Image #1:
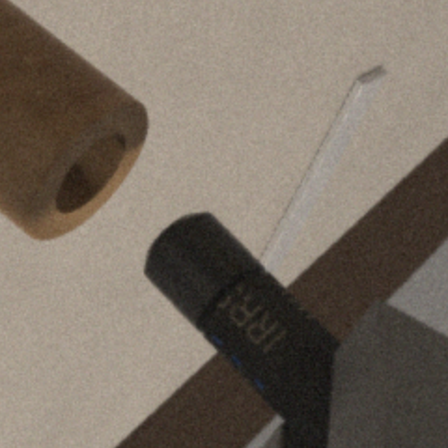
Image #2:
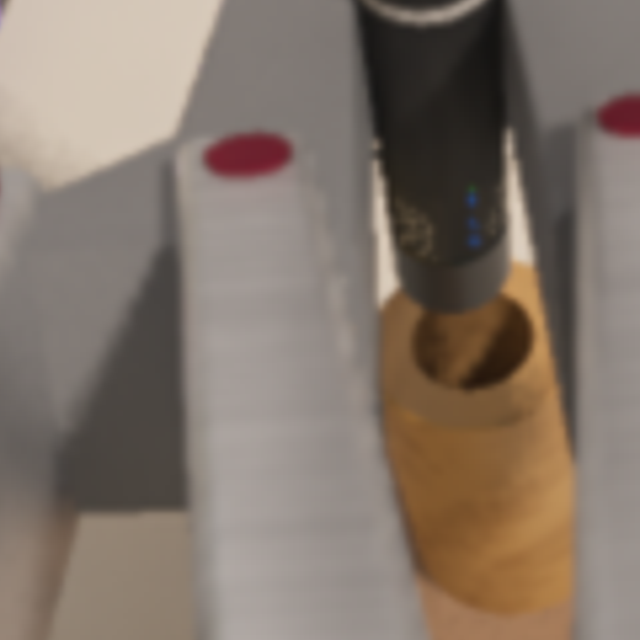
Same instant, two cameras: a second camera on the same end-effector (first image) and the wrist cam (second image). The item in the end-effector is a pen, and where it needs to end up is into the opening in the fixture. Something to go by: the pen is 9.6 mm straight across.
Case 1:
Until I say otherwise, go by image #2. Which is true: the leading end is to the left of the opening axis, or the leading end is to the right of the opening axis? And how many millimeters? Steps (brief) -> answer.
Leading end at [453, 268], opening at [472, 338]
Gap along the axis ≈ 11.9 mm
Pushed straight in, it lands at [469, 345]
Its miss has a component of 4.5 px to the left
Scale that way ≈ 11.86 px/mm
Offset = 4.5 / 11.86 = 0.4 mm
So: 0.4 mm left
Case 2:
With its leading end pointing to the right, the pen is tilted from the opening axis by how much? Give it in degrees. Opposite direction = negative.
-3
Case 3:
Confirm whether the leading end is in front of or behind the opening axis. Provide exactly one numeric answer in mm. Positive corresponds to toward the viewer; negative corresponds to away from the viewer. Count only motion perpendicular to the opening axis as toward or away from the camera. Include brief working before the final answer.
Image #2: leading end at [453, 268], opening at [472, 338]
Image #1: leading end at [173, 239], opening at [91, 173]
Let g be the gap along the axis, d the offset away from image #2's camera, and s the offset to the right in image #2
s ≈ -0.4 mm
In image #2 it looks 6.0 mm out along the axis: 0.55 g + 0.83 d = 6.0
In image #1 it looks 10.7 mm out along the axis: 0.93 g + 0.3 d + 0.22 s = 10.7
Solving: g = 11.8 mm, d = -0.6 mm
So: +0.6
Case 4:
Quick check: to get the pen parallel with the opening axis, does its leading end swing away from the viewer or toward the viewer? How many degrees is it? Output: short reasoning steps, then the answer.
Leading end at [453, 268]
30 mm back along its center line: [434, 63]
If it were straight, that would be at [402, 25]
The difference has a component of 40.3 px toward the viewer
At about 10.57 px/mm, that's 40.3 / 10.57 = 3.8 mm
Its tail end leans asin(3.8 / 30) = 7° that way, so its leading end points away from the viewer
So: 7° toward
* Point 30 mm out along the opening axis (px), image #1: [308, 345]
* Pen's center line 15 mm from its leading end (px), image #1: [270, 338]
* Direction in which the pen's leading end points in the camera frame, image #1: [-0.70, -0.68, 0.22]
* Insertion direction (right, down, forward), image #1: [-0.78, -0.61, 0.14]
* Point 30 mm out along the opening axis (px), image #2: [427, 123]
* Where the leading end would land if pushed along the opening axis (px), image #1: [89, 172]
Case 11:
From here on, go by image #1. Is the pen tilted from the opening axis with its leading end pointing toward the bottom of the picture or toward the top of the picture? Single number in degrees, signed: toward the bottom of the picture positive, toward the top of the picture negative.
-7
